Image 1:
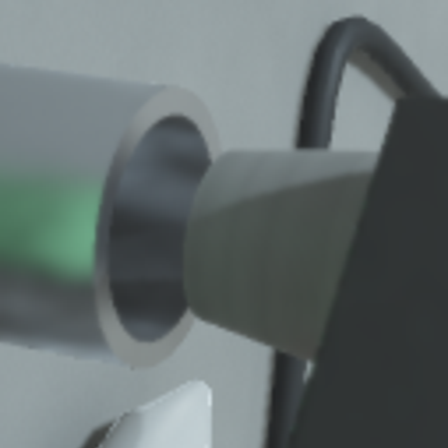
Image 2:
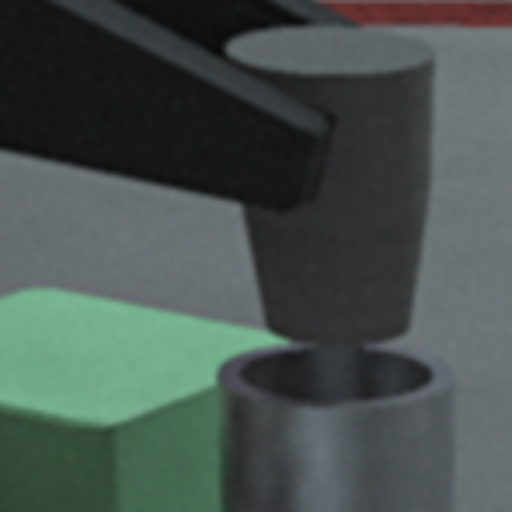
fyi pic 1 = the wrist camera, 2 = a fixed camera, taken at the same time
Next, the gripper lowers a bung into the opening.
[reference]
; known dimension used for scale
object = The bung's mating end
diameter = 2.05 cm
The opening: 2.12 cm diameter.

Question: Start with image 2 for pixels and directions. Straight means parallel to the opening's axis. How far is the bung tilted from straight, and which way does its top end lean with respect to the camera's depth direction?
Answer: 2 degrees, top end toward the camera

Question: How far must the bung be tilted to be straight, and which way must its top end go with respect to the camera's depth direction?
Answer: 2 degrees, top end away from the camera

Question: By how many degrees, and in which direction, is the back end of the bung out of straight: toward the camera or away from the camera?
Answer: 2°, toward the camera
